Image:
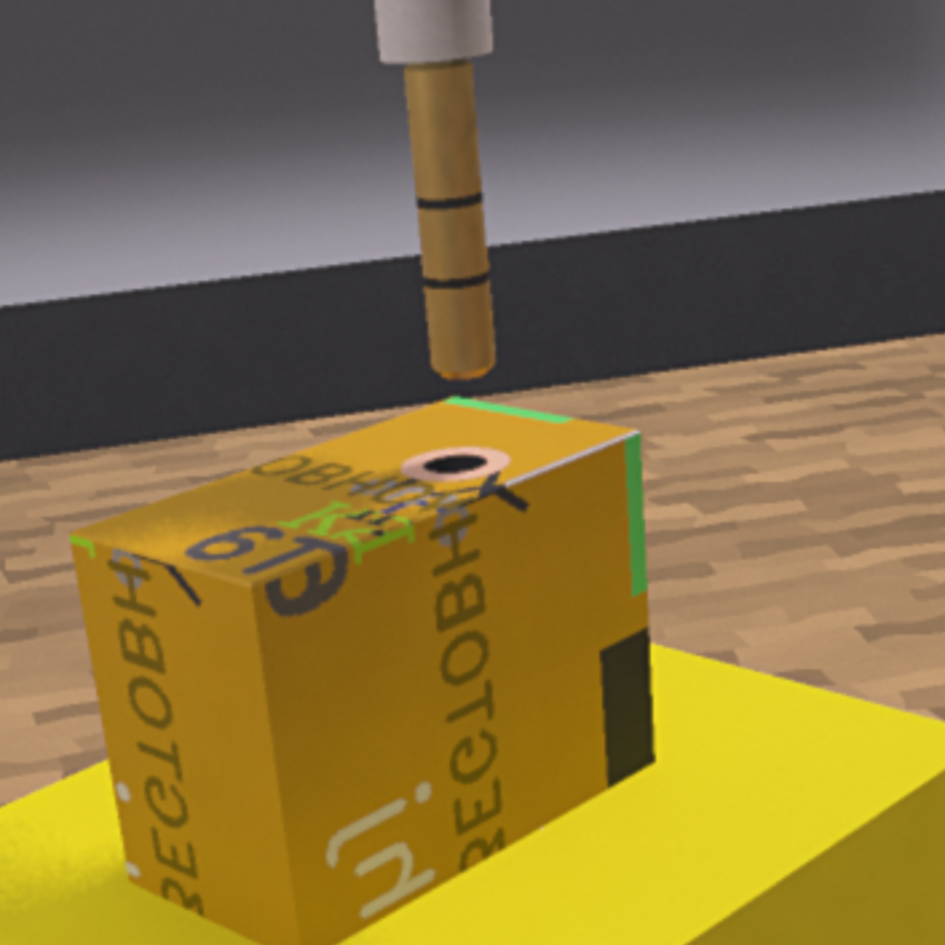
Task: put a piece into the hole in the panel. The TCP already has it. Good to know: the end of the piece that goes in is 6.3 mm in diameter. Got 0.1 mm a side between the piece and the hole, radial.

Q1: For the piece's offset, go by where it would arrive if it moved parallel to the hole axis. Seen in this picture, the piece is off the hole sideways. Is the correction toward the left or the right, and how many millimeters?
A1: Toward the left, 1.7 mm

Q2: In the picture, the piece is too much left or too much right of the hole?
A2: Too much right

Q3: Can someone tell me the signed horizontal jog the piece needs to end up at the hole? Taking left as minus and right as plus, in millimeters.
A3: -1.7 mm
